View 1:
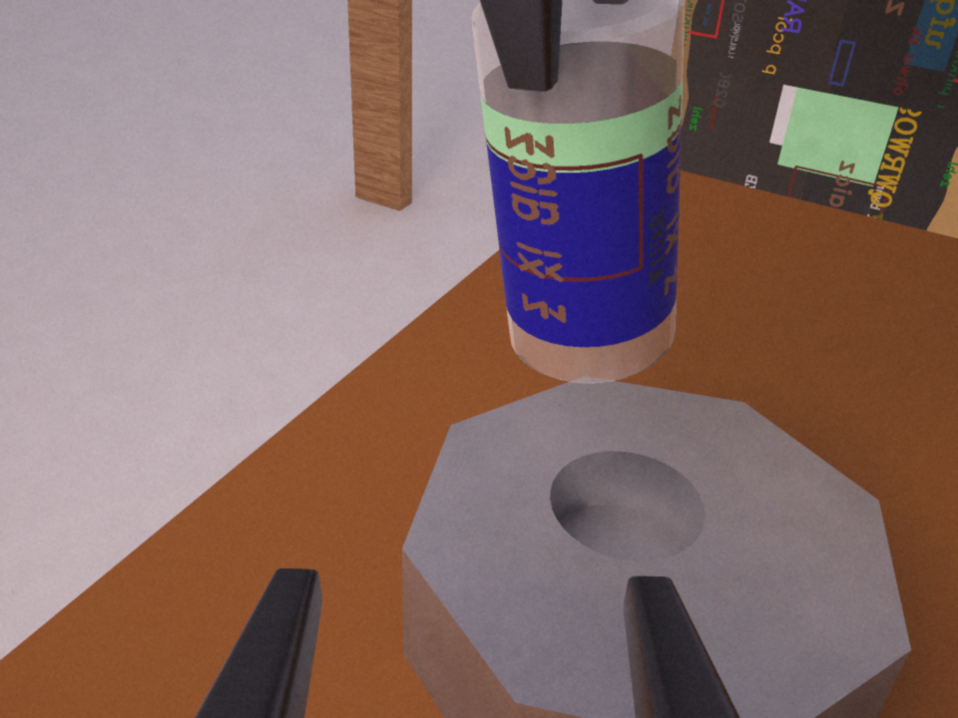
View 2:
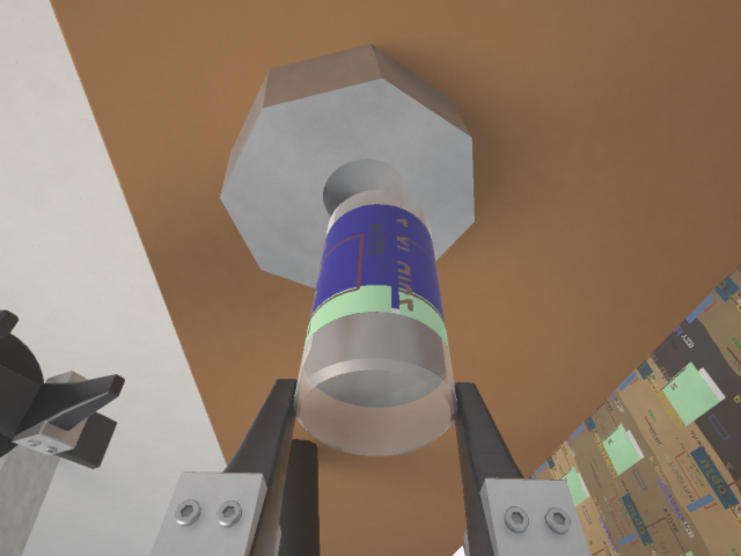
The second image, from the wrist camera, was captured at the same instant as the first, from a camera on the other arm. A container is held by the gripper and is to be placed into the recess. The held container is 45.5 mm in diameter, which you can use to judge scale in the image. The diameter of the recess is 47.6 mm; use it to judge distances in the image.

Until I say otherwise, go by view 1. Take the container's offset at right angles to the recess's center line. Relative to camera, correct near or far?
Near
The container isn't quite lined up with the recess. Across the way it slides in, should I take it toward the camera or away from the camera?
toward
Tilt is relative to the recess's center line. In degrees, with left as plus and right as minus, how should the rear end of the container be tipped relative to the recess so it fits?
-8.0°
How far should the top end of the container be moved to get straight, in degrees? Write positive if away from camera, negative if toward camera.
+6.2°
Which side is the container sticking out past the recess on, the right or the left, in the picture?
left
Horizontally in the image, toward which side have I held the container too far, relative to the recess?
The left.
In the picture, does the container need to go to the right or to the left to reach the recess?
It needs to go to the right.
